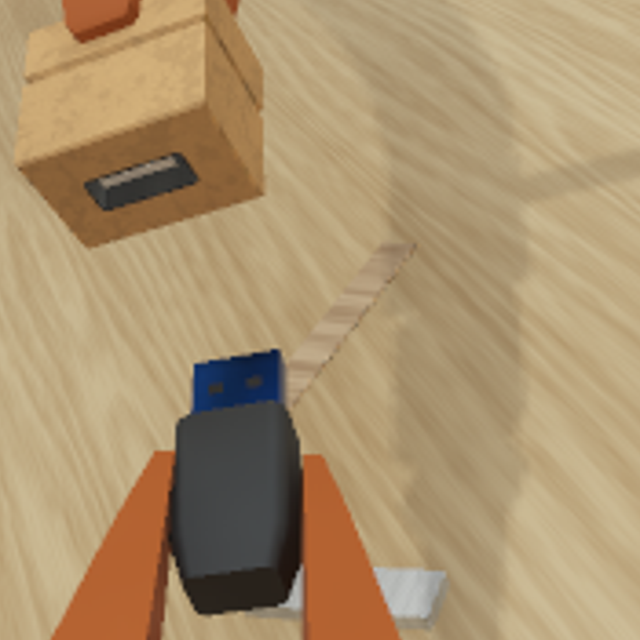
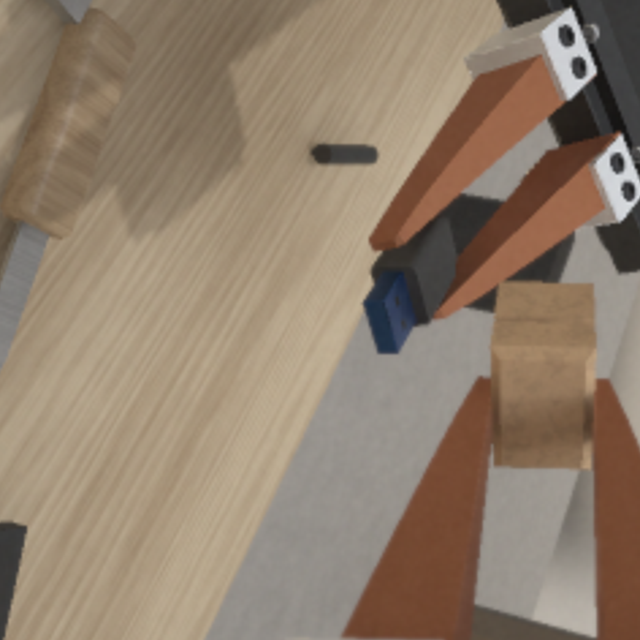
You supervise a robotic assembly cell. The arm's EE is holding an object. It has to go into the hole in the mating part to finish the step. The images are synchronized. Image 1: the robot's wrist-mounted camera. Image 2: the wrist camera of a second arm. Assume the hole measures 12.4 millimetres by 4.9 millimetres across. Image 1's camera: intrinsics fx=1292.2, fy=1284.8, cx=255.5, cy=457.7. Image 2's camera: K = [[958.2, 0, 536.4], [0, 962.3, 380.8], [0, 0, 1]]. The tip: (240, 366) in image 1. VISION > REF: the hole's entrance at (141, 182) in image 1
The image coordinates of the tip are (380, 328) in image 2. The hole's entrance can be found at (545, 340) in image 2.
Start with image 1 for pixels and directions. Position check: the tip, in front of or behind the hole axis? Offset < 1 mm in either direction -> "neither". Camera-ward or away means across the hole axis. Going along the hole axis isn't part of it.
behind
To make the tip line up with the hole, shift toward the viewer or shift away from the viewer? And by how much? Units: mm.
29.2 mm toward
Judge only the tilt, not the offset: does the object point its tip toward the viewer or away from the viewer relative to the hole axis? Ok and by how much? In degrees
10.1 degrees away
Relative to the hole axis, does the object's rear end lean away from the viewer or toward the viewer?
toward
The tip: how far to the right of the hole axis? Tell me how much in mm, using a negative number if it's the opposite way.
12.9
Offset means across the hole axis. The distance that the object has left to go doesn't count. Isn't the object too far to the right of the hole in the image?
Yes
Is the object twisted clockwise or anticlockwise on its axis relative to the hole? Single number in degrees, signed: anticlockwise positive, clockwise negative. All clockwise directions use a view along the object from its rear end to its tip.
-9.2
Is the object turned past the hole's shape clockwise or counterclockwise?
clockwise
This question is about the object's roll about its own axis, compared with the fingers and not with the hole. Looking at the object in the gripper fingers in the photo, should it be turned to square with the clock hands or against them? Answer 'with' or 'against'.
with
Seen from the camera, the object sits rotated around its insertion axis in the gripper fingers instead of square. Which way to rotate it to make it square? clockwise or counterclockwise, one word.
clockwise
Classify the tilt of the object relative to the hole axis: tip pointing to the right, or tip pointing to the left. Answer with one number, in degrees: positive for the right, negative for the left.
1.5
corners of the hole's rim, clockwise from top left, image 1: (84, 184), (179, 153), (197, 180), (105, 209)
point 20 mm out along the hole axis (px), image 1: (134, 318)
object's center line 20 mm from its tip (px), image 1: (237, 479)
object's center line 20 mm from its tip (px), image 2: (412, 277)
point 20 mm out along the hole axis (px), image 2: (548, 290)
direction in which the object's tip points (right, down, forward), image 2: [-0.20, 0.58, -0.79]
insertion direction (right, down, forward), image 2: [-0.03, 0.54, -0.84]
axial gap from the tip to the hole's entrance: 5.7 mm
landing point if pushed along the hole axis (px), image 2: (375, 344)
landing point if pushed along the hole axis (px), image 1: (240, 332)
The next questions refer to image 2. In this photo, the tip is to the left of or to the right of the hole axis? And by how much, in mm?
30.9 mm left
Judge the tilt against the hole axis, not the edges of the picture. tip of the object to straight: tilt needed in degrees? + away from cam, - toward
-5.1°
